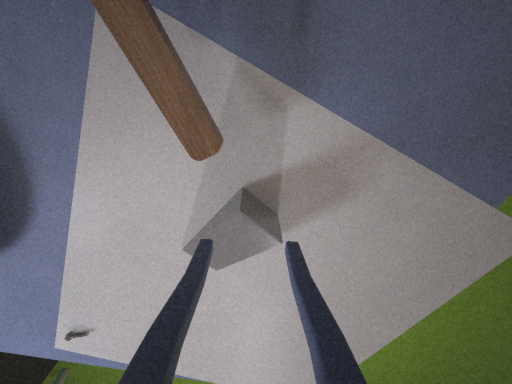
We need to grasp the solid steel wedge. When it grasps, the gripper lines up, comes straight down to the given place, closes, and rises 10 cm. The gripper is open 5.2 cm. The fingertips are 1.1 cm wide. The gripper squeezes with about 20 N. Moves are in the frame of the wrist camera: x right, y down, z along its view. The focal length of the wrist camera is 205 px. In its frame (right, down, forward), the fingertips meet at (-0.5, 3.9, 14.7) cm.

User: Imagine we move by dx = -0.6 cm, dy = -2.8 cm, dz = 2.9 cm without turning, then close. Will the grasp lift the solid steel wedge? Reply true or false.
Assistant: false

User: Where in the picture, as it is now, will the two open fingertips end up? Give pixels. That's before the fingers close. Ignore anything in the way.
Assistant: (213, 203) and (273, 205)

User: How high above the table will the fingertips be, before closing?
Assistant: 1.8 cm

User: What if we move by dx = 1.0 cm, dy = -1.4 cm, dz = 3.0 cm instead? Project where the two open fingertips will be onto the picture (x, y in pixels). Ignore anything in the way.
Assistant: (231, 220) and (291, 221)

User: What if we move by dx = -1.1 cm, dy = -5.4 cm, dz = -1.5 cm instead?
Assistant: (190, 167) and (271, 169)

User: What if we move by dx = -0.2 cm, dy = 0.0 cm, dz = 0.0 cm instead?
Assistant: (209, 245) and (282, 247)
